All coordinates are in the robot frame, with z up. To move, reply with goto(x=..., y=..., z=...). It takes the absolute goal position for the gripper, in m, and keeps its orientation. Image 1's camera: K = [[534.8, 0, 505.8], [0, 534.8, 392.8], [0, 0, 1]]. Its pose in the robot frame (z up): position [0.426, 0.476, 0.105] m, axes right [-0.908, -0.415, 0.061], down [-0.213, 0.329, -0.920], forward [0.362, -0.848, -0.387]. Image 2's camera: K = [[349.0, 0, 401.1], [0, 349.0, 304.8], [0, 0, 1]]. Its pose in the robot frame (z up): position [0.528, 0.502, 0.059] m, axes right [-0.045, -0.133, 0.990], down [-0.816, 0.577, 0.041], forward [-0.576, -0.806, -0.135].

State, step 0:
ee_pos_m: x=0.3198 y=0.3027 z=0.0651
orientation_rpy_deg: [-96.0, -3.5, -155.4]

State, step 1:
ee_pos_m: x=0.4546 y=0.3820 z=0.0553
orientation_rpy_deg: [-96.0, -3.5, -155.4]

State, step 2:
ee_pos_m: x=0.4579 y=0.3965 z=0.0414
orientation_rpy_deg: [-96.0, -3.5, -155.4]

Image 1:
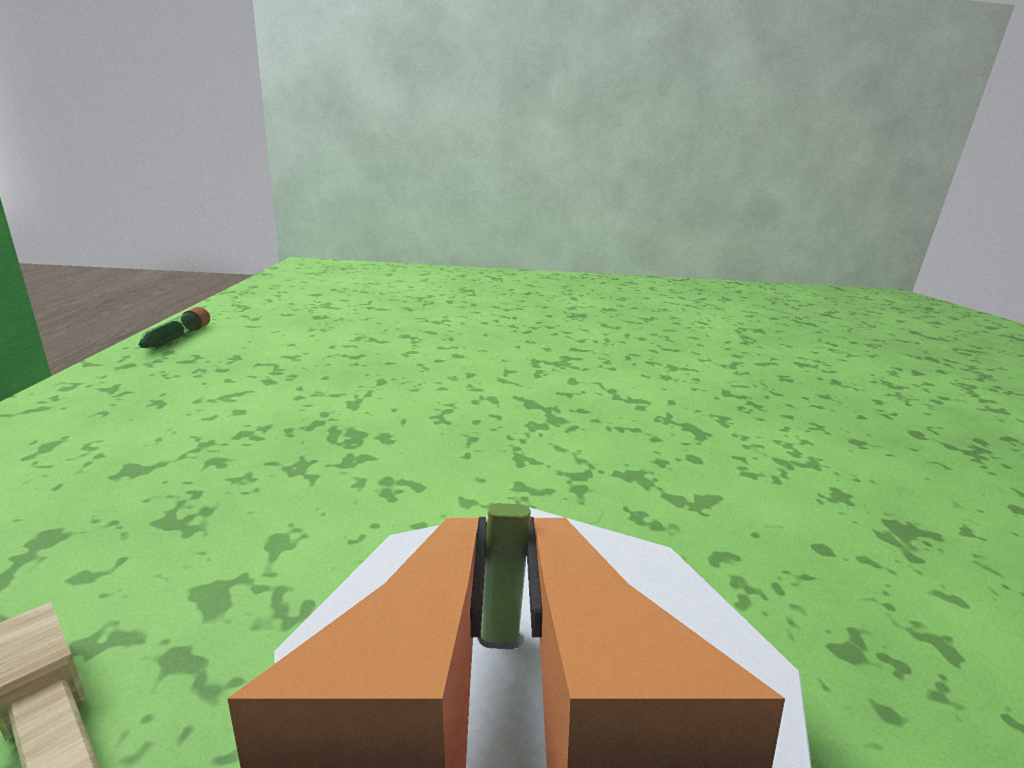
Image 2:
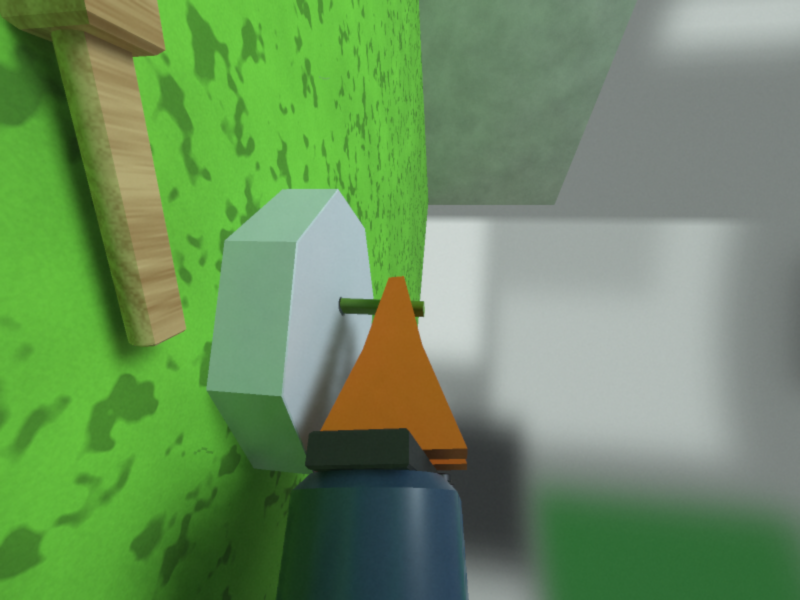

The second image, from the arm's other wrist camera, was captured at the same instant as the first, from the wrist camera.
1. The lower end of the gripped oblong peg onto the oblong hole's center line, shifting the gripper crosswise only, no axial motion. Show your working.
Now at x=0.4579 y=0.3965 z=0.0414
Move by x=-0.0003 y=0.0002 z=0.0000
x: 0.4579 - 0.0003 = 0.4576
y: 0.3965 + 0.0002 = 0.3967
z: 0.0414 + 0.0000 = 0.0414
Final answer: goto(x=0.4576, y=0.3967, z=0.0414)
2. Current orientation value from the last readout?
[-96.0, -3.5, -155.4]
